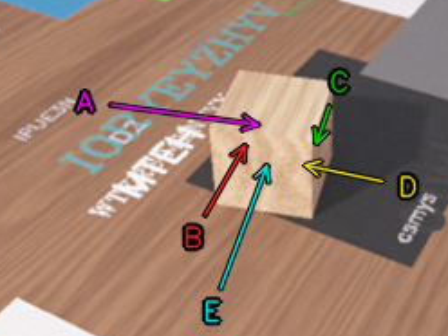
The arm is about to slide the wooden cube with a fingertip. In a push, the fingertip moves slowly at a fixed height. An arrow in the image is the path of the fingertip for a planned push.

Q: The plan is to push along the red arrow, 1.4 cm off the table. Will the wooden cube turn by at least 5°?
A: Yes
